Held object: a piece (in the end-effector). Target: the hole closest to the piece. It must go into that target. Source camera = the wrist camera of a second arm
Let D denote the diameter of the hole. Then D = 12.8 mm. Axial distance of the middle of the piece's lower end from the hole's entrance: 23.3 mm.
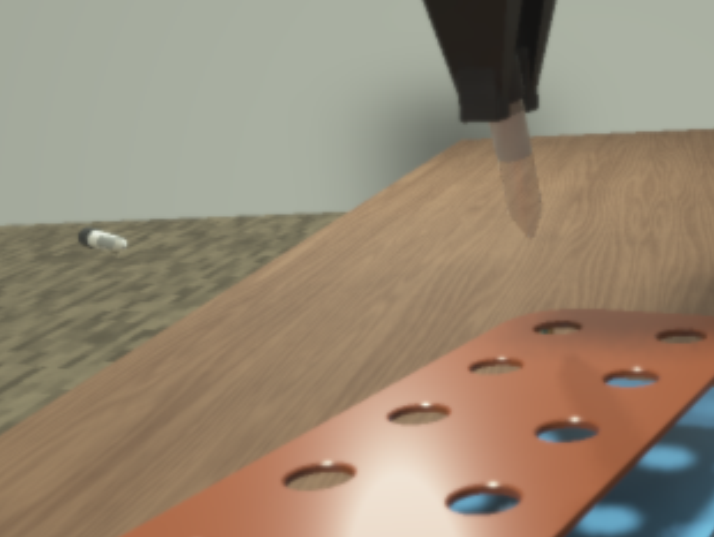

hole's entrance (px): (557, 327)
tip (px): (530, 235)
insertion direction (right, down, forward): [0.05, 0.98, 0.18]
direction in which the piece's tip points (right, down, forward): [0.15, 0.84, 0.52]
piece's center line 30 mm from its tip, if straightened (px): (524, 124)
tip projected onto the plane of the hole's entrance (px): (536, 320)
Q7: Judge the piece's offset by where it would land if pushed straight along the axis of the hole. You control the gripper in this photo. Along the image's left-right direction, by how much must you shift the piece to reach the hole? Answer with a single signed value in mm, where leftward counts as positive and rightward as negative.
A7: -6 mm
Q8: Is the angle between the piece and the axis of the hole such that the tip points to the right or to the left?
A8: right
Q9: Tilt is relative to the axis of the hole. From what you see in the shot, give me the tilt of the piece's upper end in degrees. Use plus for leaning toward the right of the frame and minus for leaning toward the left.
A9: -7°
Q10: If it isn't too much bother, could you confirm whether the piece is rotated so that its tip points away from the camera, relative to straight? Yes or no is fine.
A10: Yes
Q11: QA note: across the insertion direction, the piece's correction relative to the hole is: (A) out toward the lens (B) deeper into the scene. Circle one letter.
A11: A
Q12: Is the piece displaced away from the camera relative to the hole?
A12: Yes
